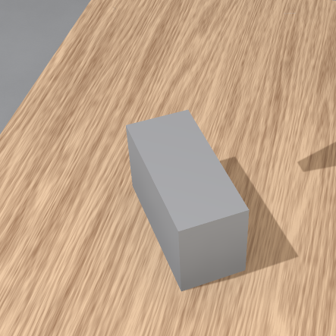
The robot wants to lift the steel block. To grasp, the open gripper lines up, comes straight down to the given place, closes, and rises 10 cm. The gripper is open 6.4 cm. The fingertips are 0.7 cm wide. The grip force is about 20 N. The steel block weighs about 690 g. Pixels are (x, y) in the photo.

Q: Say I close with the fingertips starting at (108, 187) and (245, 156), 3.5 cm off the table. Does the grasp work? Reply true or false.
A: true
